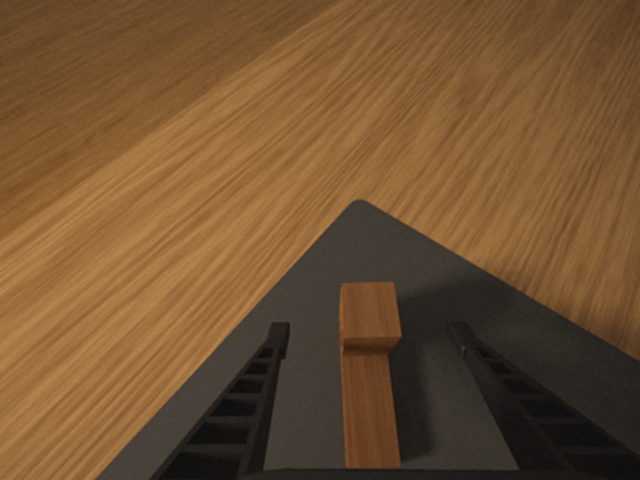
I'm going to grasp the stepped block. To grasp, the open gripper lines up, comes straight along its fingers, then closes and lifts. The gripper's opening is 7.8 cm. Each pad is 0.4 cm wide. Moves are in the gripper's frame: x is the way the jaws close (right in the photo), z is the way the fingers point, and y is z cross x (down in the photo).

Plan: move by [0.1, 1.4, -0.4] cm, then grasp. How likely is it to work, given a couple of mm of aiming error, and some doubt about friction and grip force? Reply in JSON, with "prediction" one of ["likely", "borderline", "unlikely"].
{"prediction": "borderline"}
